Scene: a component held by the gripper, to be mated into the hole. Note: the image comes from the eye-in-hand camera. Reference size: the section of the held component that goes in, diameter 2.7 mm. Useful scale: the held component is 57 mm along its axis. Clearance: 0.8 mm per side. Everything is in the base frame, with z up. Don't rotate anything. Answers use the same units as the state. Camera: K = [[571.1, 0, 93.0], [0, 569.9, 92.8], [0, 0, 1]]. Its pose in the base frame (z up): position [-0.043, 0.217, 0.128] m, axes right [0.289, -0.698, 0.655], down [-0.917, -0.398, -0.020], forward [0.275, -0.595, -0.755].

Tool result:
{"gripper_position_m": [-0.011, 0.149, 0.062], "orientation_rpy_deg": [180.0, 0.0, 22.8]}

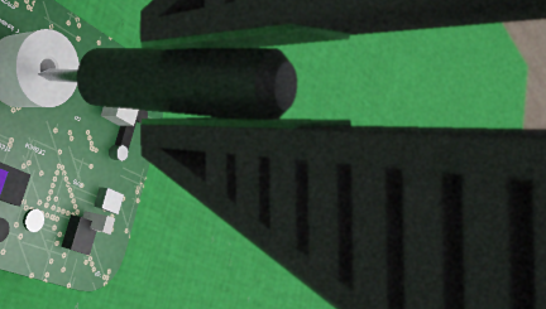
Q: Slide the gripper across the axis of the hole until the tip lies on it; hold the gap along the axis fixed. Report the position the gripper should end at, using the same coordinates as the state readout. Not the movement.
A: [-0.009, 0.147, 0.062]
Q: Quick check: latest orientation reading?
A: [180.0, 0.0, 22.8]
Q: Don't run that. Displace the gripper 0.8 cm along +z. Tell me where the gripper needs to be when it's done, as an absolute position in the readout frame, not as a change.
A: [-0.011, 0.149, 0.070]
